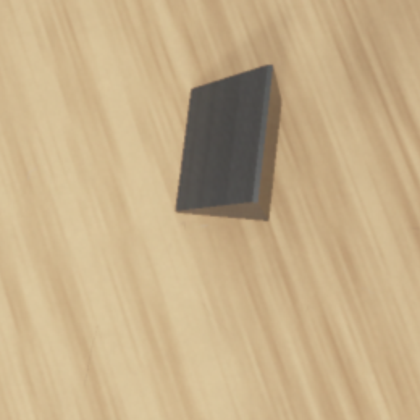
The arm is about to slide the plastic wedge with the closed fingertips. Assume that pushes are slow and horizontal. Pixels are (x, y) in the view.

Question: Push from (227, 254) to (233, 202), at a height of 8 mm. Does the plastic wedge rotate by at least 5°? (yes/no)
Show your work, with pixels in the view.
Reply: In the view, it goes mostly up.
The center of mass is at (237, 148).
The push's line passes through the center of mass.
Pushing up, through the center of mass, slides it with almost no turn.
Answer: no
